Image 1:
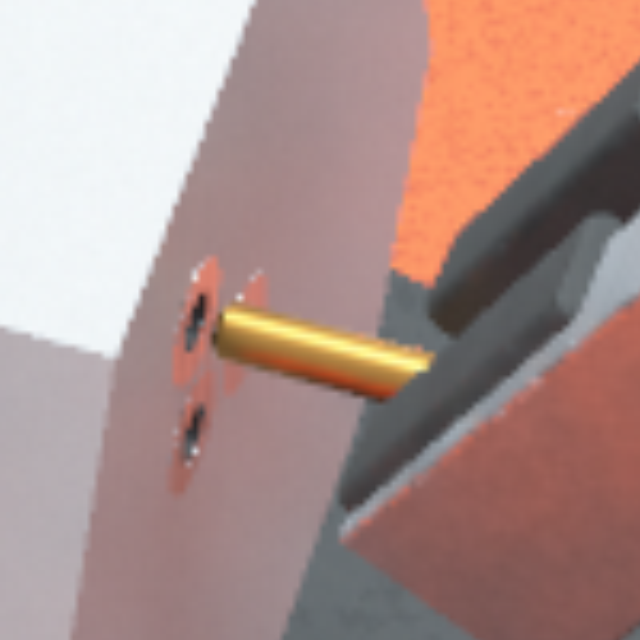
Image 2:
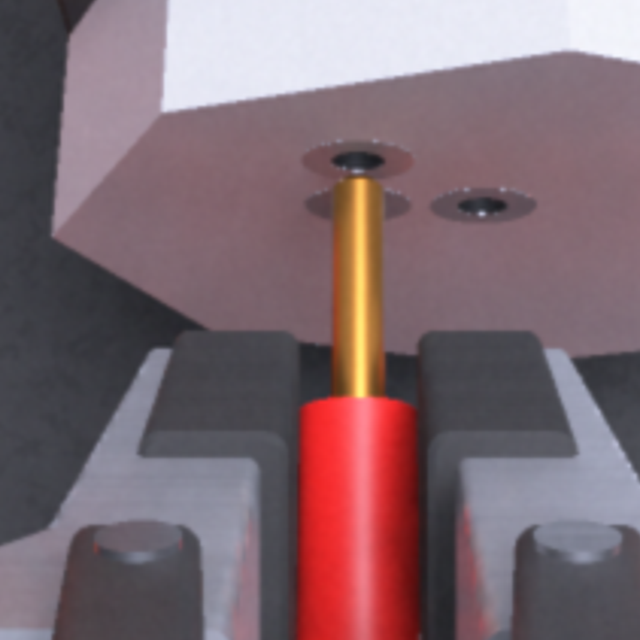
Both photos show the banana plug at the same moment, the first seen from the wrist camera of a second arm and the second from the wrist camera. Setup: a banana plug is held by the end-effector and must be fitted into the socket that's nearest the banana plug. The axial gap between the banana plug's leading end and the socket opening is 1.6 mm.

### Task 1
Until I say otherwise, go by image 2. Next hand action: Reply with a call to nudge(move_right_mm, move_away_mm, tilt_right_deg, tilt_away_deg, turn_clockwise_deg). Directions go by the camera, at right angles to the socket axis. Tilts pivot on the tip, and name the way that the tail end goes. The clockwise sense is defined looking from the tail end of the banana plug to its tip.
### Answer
nudge(0.0, 0.0, 0, 0, 0)
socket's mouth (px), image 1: (195,322)
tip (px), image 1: (218,328)
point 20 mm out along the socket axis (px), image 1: (484,400)
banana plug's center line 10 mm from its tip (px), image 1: (362,366)
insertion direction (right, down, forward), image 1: [-0.94, -0.25, 0.21]
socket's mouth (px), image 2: (358,160)
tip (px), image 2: (357,180)
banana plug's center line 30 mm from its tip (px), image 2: (357,583)
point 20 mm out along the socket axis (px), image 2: (356,417)
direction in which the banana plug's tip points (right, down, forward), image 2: [0.00, -0.86, 0.51]
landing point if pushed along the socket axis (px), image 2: (358,160)
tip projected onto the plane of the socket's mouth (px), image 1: (195,322)
